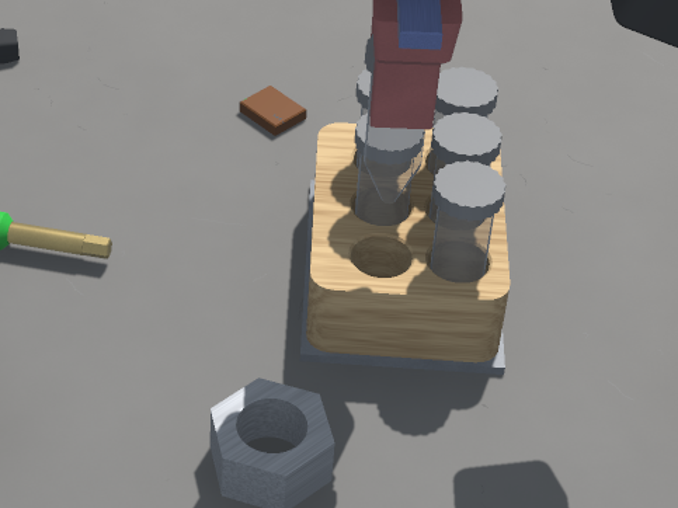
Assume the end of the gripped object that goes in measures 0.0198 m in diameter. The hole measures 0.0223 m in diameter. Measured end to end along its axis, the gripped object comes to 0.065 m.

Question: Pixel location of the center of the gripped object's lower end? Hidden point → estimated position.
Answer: (388, 199)

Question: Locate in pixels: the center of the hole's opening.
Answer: (381, 255)

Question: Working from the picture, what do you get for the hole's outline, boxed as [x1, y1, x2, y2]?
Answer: [351, 234, 412, 276]

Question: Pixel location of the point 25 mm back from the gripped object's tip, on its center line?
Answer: (394, 144)

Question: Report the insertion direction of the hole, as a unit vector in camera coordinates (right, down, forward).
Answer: [0.02, 0.75, 0.67]

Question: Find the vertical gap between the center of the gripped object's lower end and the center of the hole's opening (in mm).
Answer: 30 mm

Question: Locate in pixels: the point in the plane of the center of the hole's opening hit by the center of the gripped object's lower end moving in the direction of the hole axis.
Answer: (382, 260)

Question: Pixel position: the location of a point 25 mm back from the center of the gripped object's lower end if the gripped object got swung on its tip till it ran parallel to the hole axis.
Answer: (394, 144)

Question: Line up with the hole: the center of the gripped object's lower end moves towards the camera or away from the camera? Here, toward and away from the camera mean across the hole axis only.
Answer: Away

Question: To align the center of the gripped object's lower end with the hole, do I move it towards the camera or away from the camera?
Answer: Away

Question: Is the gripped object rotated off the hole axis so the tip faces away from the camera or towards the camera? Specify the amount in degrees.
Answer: 0°
